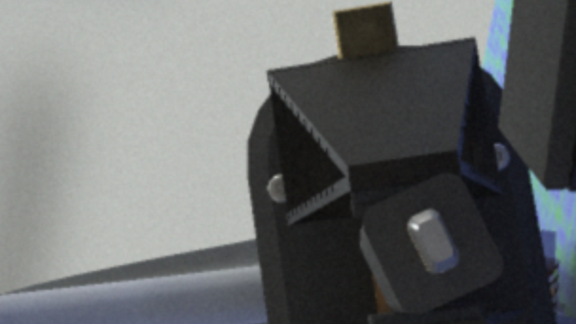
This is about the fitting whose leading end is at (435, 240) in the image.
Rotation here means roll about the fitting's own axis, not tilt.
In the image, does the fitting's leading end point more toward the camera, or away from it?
Toward

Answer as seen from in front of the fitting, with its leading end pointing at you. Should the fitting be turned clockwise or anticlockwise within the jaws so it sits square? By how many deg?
Clockwise, 16.9 degrees

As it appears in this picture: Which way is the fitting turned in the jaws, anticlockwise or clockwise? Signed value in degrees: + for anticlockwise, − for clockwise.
16.9
